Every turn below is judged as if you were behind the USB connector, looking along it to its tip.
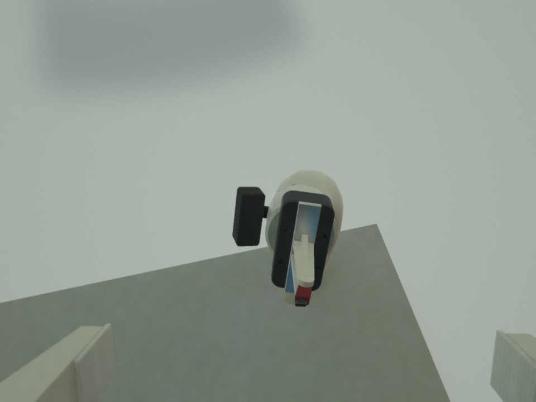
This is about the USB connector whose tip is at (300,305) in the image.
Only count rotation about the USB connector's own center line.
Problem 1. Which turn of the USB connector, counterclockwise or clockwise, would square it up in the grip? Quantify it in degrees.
11 degrees counterclockwise
